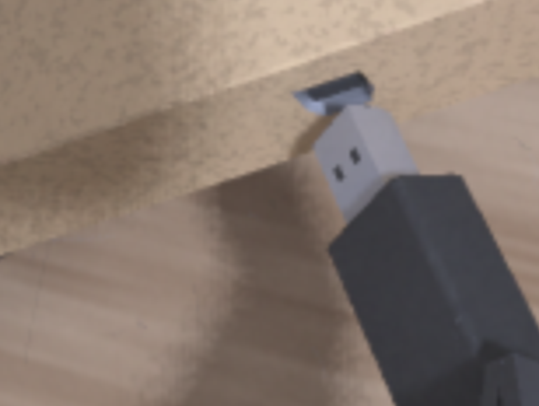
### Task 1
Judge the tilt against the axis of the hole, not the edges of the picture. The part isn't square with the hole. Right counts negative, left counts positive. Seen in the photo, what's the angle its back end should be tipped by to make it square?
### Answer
11°

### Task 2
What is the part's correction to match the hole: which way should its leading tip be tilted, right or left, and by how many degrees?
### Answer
Right, 11 degrees

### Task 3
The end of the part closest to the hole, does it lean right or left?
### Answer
It leans left.

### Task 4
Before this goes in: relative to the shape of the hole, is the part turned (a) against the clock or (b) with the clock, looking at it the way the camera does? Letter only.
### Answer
a

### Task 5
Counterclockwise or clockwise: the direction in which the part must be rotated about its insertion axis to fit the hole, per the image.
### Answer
clockwise

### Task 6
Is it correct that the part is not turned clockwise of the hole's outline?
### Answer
Yes

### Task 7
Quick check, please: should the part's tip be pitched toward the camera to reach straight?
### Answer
Yes

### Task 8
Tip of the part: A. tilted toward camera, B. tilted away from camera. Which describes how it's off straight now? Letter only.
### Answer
B

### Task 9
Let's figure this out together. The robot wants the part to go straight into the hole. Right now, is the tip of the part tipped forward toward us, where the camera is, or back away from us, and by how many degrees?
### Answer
Back away from us, 2 degrees.

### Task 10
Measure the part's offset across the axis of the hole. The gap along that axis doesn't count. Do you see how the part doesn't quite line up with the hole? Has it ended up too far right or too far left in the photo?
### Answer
It's ended up too far right.

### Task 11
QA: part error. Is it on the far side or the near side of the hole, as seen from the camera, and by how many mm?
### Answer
Far side, 2.4 mm

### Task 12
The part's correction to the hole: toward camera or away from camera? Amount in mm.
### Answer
Toward camera, 2.4 mm.

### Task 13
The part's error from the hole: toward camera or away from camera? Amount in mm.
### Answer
Away from camera, 2.4 mm.
